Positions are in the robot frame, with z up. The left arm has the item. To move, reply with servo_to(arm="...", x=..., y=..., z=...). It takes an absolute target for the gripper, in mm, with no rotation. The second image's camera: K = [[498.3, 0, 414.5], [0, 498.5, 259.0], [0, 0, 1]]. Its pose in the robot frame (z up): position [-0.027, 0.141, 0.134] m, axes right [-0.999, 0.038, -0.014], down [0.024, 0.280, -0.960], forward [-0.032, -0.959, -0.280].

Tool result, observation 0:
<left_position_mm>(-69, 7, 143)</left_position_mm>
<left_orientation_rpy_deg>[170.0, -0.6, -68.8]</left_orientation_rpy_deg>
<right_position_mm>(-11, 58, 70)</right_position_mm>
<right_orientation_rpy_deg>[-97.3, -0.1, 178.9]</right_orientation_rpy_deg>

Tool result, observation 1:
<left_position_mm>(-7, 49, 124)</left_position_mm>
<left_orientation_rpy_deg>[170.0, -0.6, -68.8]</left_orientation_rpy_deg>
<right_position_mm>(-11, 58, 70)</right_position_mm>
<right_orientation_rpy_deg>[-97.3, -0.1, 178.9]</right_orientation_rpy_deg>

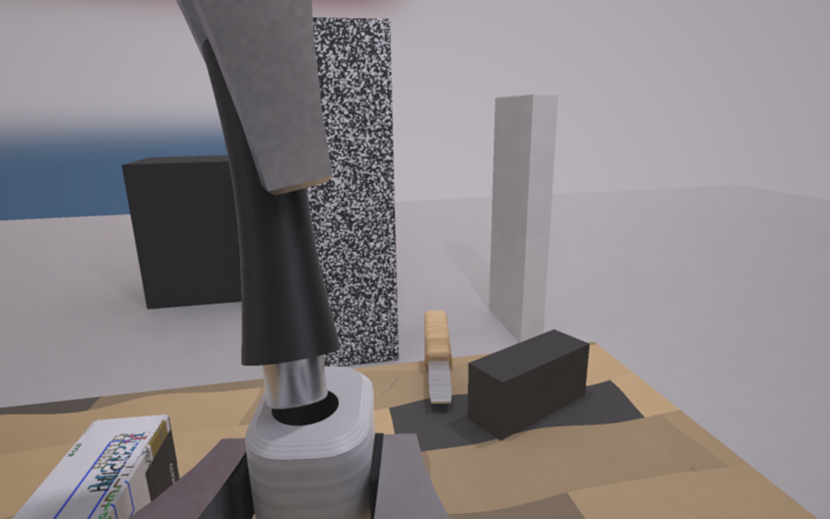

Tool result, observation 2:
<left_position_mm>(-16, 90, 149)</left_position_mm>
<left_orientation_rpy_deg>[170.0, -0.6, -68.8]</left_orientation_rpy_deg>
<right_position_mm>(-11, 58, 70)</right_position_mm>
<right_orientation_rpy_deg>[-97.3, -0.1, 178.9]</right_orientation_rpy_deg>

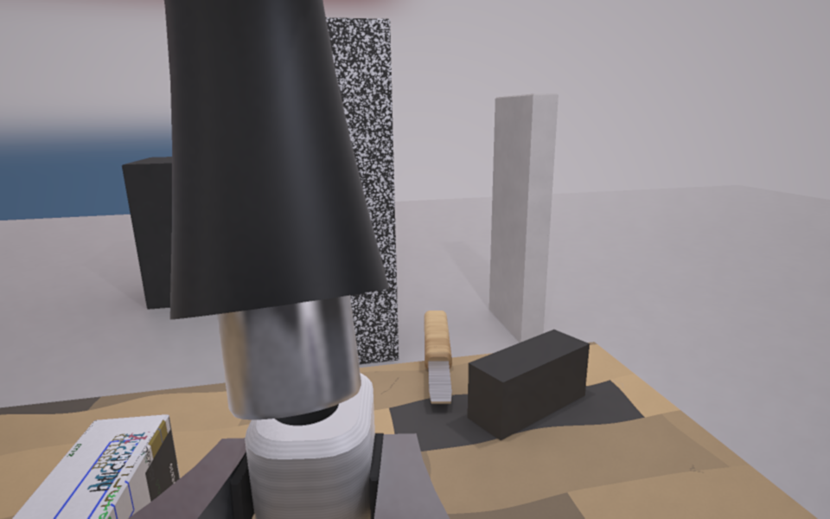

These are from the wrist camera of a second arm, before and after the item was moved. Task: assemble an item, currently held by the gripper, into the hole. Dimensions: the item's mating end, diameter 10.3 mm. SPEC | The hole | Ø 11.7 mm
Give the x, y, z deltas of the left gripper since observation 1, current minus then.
(-9, 41, 25)
